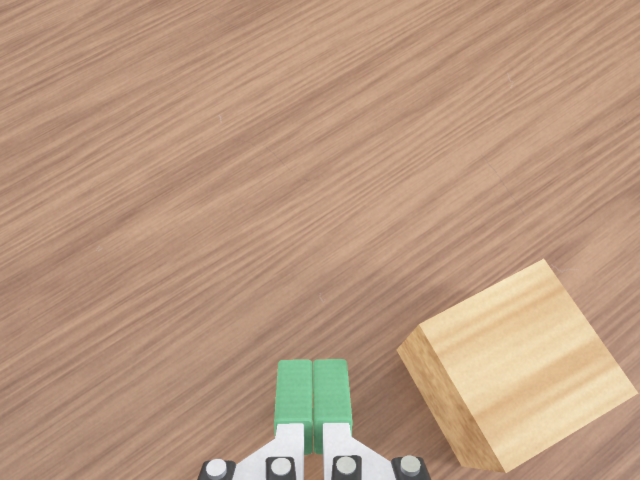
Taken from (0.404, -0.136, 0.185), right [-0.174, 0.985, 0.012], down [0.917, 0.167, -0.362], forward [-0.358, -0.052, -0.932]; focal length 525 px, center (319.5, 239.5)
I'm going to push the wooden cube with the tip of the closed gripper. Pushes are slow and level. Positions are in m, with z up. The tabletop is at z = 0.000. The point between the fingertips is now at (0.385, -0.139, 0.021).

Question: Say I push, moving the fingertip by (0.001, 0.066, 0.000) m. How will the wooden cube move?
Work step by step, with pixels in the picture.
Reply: The push goes from (312, 376) to (529, 418).
In the picture, it goes mostly right.
The center of mass is at (500, 368).
The push's line passes below the center of mass.
Pushing right, below the center of mass, turns it counterclockwise.
Answer: It slides, and turns counterclockwise by about 40° (seen from above).

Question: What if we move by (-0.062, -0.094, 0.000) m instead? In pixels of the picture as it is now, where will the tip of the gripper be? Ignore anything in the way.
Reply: (83, 152)

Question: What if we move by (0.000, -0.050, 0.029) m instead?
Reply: (122, 327)

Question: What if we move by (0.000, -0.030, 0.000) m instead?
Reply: (217, 358)
